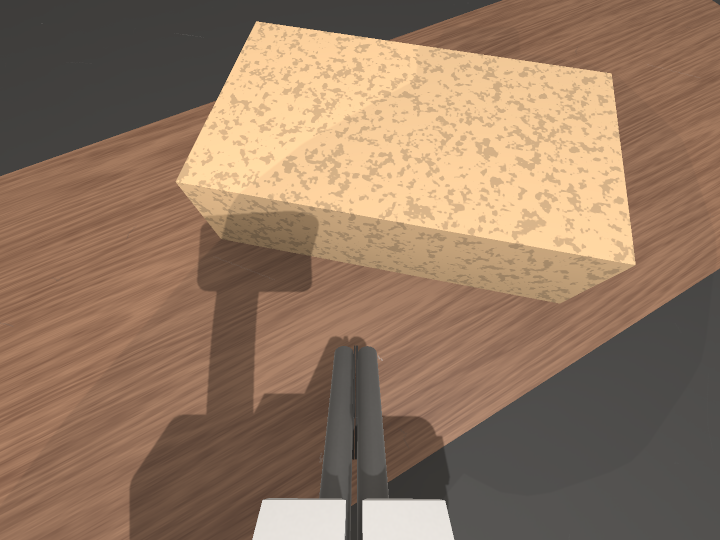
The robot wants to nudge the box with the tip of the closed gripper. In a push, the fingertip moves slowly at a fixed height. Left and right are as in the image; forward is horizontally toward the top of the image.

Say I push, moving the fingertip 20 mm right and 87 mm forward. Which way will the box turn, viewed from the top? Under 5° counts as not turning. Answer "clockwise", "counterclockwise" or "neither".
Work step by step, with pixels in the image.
The push goes from [355, 363] to [397, 180].
In the image, it goes mostly up.
The center of mass is at [405, 160]. Projected to the push's height, it's at [402, 175].
The push's line passes through the center of mass.
Pushing up, through the center of mass, slides it with almost no turn.
Answer: neither

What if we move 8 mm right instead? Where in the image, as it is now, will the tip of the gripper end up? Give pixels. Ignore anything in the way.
[376, 364]
